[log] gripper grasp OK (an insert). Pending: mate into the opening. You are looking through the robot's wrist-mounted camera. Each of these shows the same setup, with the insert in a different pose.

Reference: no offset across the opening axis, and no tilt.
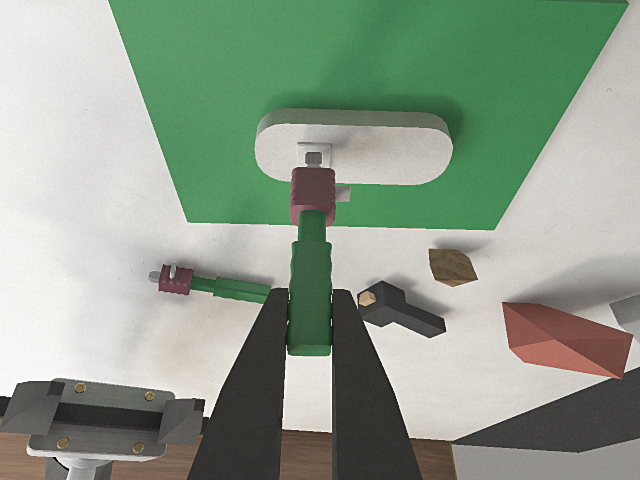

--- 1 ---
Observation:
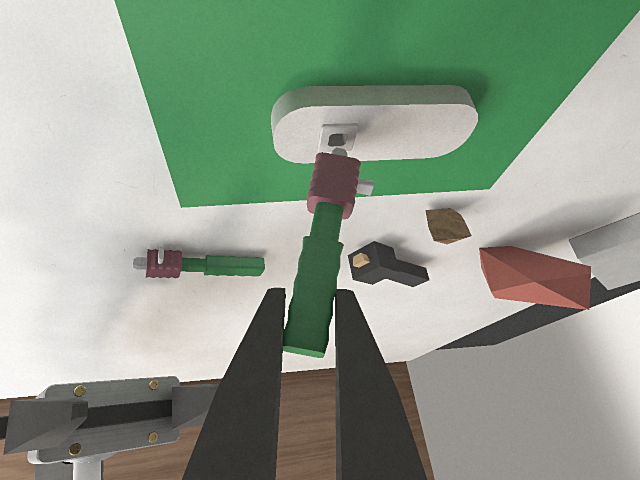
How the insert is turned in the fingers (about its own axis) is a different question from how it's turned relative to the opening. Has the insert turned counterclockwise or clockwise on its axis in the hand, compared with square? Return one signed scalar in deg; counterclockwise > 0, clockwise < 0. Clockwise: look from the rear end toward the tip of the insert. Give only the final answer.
-3
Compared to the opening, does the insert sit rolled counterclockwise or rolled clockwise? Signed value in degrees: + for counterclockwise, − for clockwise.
2
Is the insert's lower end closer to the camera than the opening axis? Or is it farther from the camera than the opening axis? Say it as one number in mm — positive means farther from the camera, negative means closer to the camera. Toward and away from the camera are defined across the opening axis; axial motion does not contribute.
2.3
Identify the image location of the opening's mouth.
(337,140)

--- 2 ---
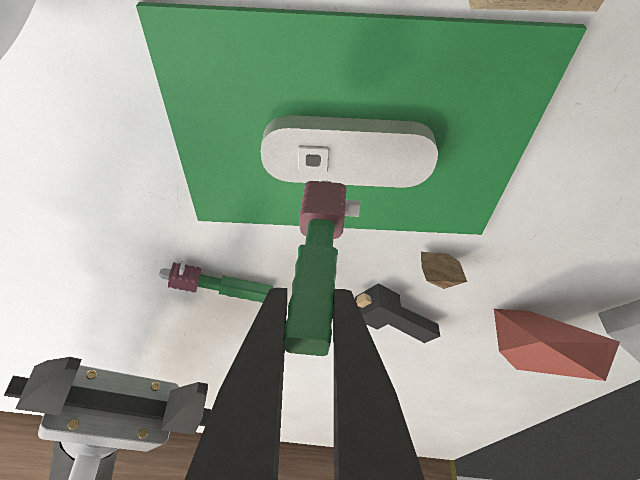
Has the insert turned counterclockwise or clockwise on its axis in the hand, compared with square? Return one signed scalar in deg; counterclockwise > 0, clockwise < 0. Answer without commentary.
0
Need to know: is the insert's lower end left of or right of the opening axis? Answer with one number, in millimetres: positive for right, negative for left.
5.6
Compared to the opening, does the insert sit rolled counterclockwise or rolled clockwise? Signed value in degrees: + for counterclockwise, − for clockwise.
0
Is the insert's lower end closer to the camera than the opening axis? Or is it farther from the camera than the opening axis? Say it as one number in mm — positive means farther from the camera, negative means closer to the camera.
-4.0
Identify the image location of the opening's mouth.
(313,160)

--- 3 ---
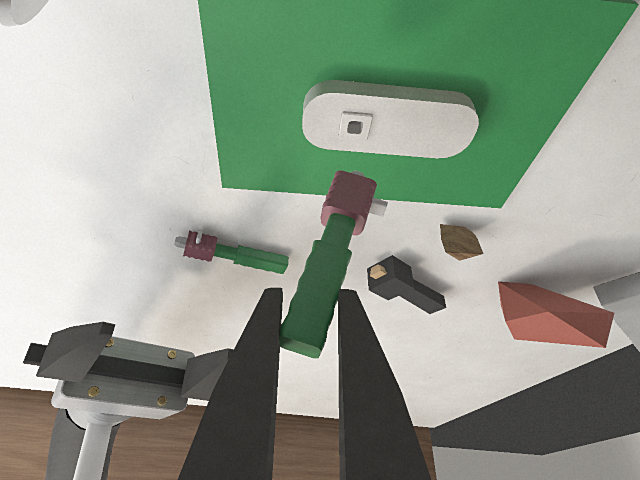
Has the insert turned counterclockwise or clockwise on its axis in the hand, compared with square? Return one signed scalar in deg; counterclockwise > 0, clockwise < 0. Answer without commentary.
-5
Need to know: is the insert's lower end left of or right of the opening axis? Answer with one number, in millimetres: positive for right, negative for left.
-0.3
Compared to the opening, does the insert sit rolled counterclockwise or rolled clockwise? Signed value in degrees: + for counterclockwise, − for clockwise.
-1
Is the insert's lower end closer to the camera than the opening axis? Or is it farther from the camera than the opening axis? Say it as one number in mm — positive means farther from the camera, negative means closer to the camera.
-2.0
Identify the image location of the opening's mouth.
(355,127)

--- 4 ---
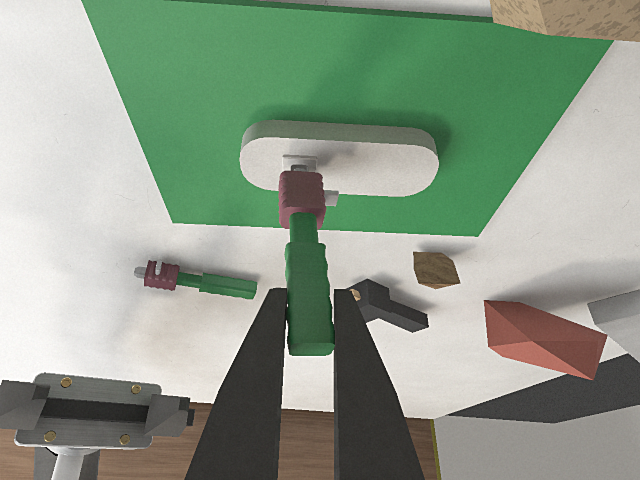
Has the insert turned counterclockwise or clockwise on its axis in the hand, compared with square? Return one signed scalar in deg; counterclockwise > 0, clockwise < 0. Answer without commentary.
-8
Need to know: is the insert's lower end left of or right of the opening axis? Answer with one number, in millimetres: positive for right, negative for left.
0.0
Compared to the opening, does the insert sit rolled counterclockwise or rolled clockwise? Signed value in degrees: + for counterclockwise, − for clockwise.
-6
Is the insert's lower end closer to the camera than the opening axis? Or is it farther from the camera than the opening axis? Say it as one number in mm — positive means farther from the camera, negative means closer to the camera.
0.1
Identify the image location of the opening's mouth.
(299,170)

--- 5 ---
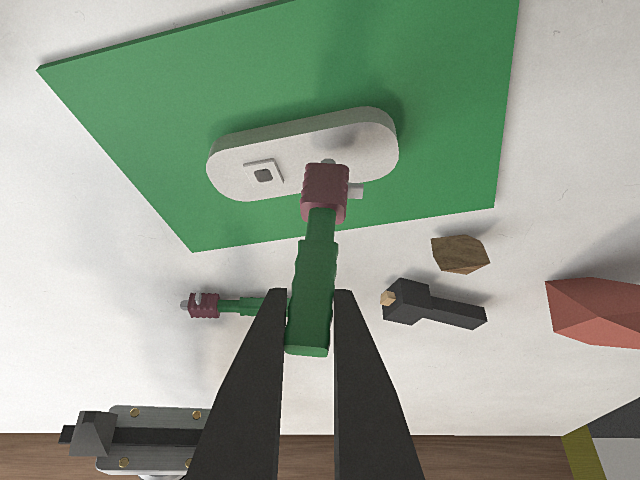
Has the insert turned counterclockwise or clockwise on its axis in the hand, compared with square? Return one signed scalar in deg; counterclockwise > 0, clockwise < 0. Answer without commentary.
3
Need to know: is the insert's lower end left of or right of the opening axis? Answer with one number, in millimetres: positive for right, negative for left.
23.1
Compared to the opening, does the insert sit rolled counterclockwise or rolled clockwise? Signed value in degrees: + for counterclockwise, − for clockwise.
-14
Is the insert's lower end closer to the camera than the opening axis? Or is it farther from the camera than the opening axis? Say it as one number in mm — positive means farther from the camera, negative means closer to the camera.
-11.6
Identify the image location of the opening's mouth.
(263,175)

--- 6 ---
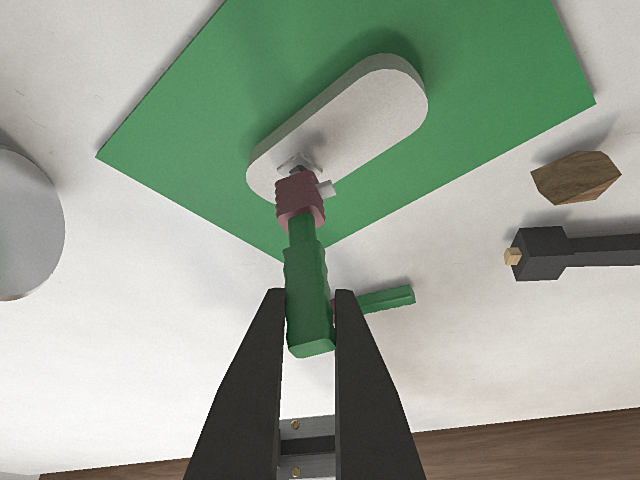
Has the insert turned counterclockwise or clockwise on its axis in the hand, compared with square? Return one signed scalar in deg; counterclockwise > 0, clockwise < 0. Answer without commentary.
22
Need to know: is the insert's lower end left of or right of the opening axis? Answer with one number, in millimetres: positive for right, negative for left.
-0.9
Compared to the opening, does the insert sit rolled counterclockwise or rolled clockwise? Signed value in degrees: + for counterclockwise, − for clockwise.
-23
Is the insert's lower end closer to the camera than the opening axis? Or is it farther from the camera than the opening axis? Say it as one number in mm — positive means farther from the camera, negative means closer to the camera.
0.9
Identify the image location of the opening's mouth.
(299,172)

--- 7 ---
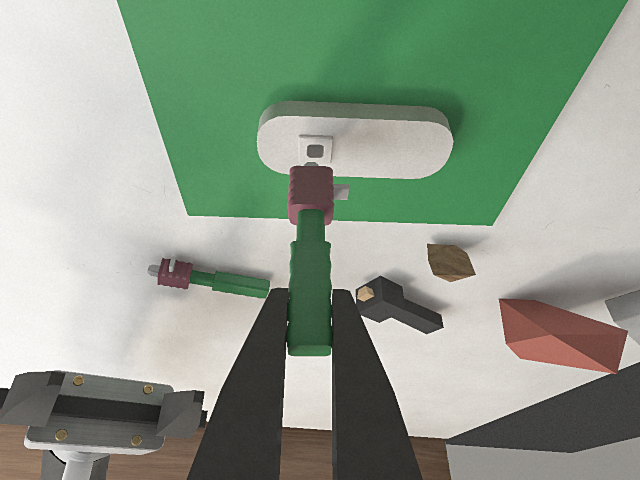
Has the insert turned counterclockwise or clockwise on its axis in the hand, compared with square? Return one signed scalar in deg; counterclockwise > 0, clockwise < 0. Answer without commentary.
0
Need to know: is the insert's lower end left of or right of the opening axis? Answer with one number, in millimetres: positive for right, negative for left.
-1.4
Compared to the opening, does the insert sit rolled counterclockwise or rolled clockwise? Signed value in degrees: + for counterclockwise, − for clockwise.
1
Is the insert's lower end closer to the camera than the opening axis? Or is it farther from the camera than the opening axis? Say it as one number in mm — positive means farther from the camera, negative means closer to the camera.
0.1
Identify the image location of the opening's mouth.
(315,151)
